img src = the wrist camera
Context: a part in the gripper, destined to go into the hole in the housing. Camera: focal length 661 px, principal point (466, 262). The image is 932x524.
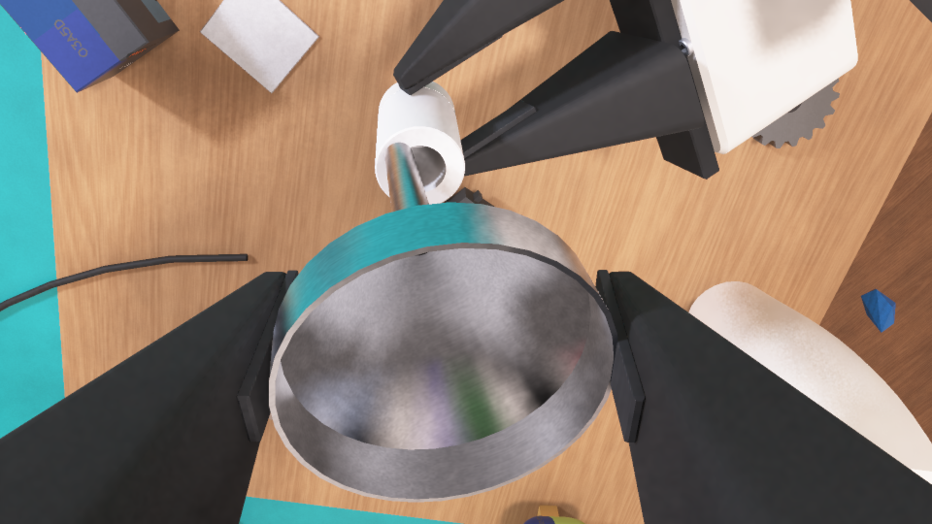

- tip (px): (398, 155)
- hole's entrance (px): (420, 169)
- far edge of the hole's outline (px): (420, 192)
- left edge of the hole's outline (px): (394, 170)
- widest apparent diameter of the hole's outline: 52 px
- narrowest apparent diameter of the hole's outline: 47 px
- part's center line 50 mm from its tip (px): (425, 277)
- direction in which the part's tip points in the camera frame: [-0.18, -0.56, 0.81]
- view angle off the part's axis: 26°
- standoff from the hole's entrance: 1 mm
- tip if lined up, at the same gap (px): (420, 172)
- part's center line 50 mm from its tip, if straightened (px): (399, 278)
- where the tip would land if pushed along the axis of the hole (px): (398, 152)

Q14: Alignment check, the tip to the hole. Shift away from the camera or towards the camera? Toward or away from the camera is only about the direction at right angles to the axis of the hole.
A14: away

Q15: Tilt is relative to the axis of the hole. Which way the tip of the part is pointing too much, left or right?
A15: It points too much to the left.

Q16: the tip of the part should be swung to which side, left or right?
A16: right

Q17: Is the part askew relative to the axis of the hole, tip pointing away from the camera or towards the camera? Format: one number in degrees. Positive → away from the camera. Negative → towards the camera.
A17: 0
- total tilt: 5°
